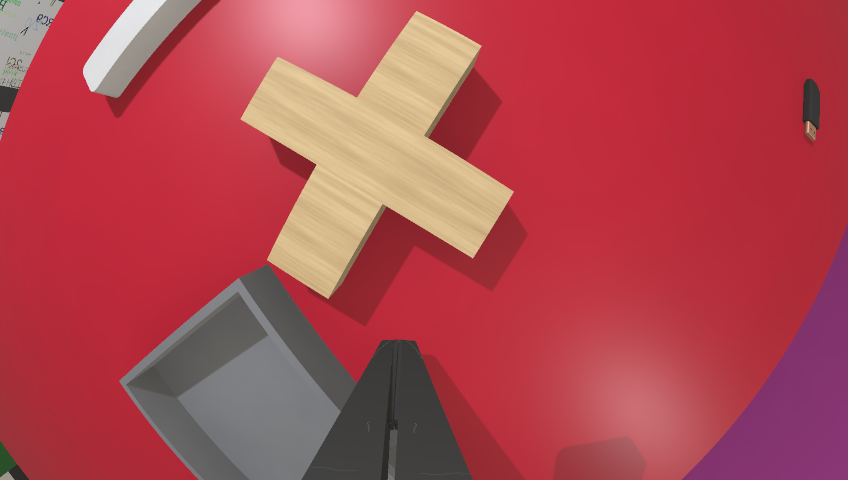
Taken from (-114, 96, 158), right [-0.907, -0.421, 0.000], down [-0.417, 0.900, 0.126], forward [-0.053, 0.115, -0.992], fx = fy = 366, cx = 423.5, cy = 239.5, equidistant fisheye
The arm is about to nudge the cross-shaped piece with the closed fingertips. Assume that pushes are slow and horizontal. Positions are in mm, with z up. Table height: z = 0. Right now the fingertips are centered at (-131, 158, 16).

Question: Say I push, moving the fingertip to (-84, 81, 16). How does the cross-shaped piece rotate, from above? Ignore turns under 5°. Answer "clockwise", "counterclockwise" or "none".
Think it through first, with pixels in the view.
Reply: The push goes from (399, 345) to (371, 128).
In the view, it goes mostly up.
The center of mass is at (373, 153).
The push's line passes through the center of mass.
Pushing up, through the center of mass, slides it with almost no turn.
Answer: none
